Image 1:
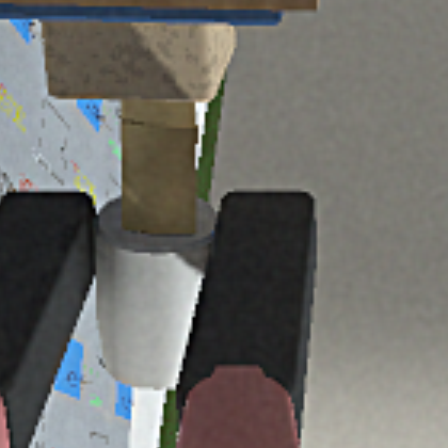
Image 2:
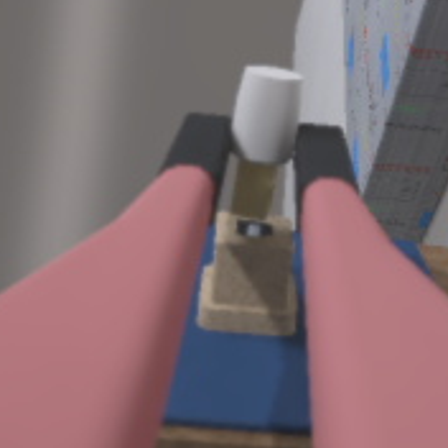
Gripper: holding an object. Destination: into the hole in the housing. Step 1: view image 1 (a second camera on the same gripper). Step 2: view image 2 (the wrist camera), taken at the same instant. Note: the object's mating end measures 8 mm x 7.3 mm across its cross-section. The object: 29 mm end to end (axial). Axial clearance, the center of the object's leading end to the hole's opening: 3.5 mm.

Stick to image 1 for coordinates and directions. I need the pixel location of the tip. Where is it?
(158,108)
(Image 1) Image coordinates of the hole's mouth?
(145,72)
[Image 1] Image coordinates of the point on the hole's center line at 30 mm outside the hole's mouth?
(163,339)
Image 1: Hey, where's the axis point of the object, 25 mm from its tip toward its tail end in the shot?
(158,326)
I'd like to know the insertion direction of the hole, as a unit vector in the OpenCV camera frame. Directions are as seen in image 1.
[0.01, -0.89, -0.45]
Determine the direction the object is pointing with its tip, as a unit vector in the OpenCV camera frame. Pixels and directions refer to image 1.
[0.08, -0.88, -0.48]
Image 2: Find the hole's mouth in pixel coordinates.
(254,228)
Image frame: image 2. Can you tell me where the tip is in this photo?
(250,212)
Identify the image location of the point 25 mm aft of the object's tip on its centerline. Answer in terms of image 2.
(270,92)
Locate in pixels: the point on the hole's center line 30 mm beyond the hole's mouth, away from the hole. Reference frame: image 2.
(269,84)
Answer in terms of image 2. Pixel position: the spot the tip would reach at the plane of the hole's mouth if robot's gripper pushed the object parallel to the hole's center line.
(249,228)
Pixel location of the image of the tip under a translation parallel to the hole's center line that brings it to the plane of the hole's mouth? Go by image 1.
(156,74)
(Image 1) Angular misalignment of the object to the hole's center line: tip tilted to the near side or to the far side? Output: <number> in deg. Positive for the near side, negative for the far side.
+2
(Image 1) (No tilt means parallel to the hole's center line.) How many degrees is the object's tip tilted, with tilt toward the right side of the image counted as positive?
3°
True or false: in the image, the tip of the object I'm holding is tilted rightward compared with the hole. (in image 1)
True
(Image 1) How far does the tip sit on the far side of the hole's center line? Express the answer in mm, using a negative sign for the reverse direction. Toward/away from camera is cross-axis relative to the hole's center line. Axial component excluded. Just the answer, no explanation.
-1
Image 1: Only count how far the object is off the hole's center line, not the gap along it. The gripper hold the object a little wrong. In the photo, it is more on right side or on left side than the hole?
Right side
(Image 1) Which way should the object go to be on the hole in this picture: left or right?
left
